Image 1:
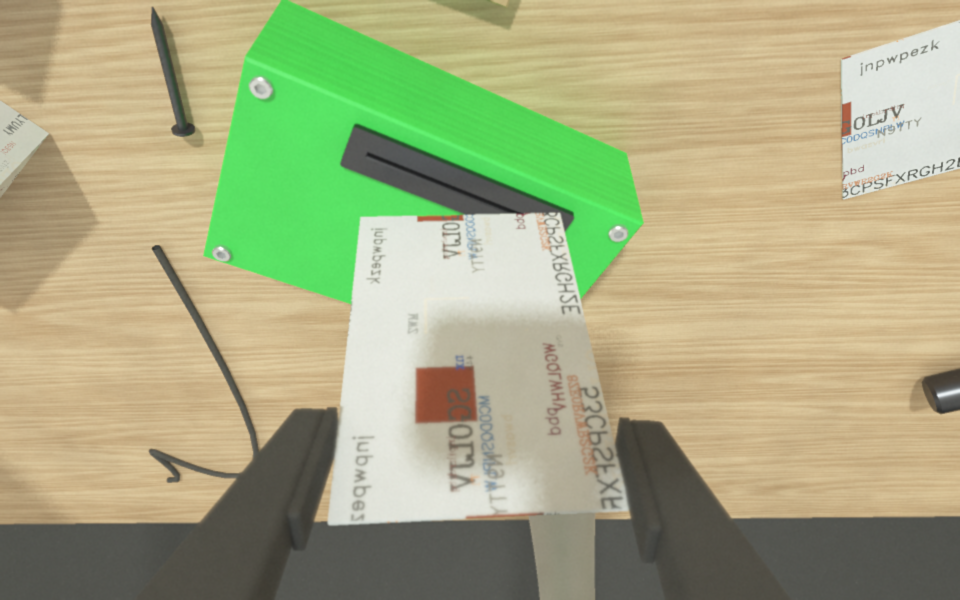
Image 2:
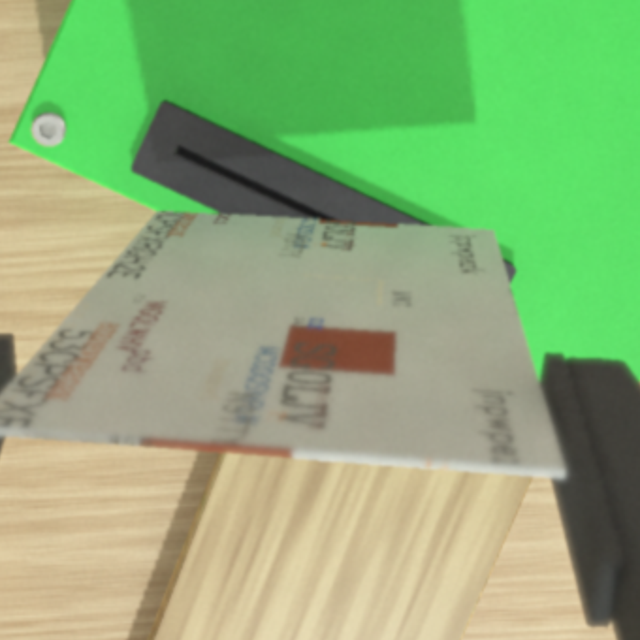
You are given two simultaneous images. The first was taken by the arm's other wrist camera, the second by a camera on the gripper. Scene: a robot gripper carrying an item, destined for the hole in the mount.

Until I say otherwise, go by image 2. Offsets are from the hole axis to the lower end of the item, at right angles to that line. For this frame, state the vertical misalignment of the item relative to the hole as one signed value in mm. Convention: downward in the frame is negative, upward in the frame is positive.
+1.8 mm

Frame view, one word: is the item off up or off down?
up

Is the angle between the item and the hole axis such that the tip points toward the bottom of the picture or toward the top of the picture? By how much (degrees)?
1 degree down

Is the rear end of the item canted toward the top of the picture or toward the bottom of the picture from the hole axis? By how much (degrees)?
1 degree up

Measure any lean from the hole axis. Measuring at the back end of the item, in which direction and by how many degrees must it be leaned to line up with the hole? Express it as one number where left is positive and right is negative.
-5°

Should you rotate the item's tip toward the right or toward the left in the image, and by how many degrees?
Toward the left, 5°

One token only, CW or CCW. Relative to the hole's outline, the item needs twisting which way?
CW
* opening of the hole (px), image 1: x=460, y=192
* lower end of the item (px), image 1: x=461, y=215
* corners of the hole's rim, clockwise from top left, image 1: x=371, y=154, x=544, y=223, x=542, y=226, x=370, y=158
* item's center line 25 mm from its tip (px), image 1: x=465, y=279
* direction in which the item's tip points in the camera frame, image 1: [-0.06, -0.72, 0.69]
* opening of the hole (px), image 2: x=324, y=220
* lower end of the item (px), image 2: x=323, y=222
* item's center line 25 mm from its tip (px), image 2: x=312, y=265
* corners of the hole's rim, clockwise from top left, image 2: x=184, y=149, x=466, y=281, x=462, y=288, x=180, y=156
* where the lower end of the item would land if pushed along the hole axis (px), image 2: x=322, y=209
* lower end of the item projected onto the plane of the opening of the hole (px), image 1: x=462, y=197

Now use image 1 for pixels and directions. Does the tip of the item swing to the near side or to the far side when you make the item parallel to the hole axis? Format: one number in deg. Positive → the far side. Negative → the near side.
0
